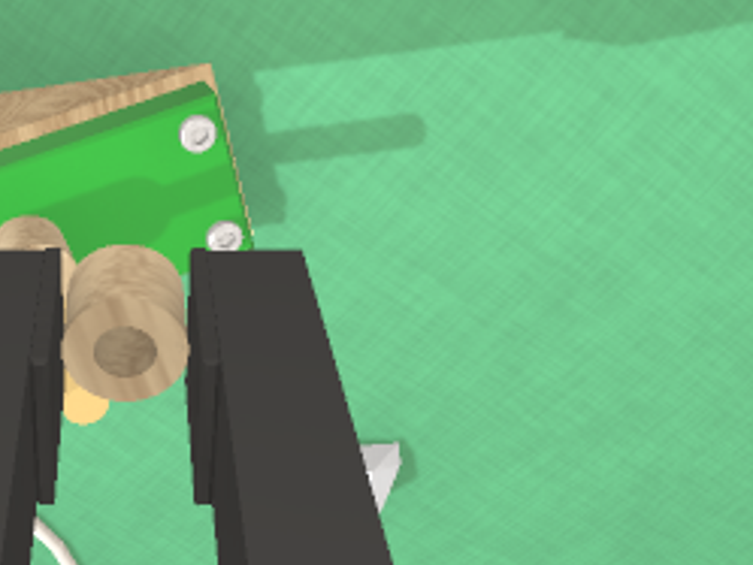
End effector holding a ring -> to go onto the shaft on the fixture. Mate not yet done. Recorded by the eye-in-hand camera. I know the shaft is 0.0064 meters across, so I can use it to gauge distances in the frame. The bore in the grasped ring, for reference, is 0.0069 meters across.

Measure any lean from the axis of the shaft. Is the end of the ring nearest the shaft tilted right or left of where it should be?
right
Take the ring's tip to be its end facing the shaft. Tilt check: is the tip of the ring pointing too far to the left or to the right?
right
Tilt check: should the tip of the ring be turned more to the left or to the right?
left
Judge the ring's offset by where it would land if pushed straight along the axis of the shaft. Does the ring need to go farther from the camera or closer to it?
Farther from the camera, by 19.7 mm.
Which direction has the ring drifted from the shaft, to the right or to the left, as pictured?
It has drifted to the right.
